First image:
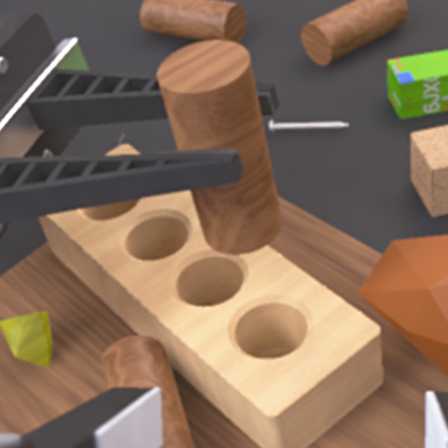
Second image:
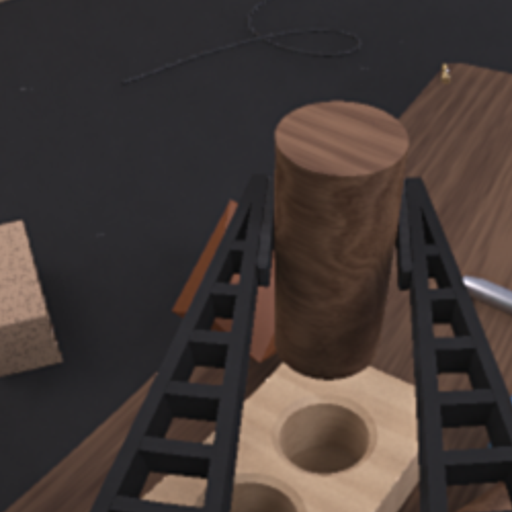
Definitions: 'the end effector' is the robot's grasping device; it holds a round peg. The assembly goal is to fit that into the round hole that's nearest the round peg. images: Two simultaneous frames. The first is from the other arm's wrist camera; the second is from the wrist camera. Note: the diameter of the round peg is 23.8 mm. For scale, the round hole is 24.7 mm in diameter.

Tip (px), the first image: (242, 225)
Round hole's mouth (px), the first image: (270, 326)
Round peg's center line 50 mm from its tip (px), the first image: (208, 88)
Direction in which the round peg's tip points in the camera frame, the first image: [0.07, 0.65, 0.76]
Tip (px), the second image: (327, 339)
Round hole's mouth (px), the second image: (324, 433)
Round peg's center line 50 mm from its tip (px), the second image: (339, 167)
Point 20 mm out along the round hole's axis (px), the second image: (325, 392)
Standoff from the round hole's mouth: 44.9 mm
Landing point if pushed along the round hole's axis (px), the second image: (324, 442)
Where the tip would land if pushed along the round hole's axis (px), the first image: (262, 324)
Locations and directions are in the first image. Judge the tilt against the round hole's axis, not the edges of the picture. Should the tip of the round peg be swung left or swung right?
It should be swung left.
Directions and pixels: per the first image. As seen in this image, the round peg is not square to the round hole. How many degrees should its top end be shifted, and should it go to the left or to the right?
2 degrees, to the right
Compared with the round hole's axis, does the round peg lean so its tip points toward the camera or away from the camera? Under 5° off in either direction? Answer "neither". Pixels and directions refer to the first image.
neither
